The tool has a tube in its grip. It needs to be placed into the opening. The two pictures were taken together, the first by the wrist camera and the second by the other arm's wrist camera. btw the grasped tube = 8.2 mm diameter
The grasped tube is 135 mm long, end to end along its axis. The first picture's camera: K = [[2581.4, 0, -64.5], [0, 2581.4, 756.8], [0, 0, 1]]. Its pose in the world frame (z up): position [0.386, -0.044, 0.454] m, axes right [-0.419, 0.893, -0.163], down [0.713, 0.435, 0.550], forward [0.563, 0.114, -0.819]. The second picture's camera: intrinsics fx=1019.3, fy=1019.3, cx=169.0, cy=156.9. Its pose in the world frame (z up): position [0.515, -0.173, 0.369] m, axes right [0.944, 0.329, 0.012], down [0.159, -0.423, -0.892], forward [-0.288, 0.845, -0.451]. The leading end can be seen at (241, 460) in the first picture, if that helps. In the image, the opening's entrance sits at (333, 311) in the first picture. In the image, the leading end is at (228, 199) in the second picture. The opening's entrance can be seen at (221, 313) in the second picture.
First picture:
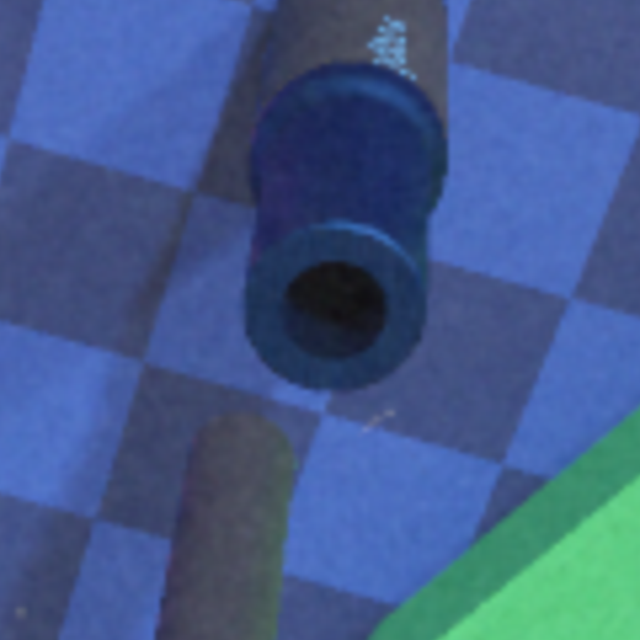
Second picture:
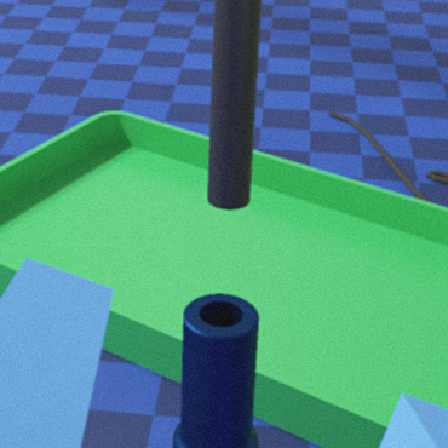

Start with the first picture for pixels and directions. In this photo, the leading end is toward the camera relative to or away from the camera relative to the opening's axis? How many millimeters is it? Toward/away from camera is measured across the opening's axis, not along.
Toward, 0.4 mm
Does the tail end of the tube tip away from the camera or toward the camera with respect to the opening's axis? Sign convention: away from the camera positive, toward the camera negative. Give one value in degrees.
0.2
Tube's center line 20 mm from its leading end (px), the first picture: (222, 591)
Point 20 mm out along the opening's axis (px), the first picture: (324, 413)
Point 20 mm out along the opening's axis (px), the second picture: (224, 230)
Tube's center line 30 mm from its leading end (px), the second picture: (235, 49)
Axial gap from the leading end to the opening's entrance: 30.5 mm
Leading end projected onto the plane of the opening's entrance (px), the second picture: (222, 331)
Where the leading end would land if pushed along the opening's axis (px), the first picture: (264, 300)
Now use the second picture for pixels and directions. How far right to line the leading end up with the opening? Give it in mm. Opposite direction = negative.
-0.5
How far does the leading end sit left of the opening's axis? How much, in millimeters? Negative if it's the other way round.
-0.5
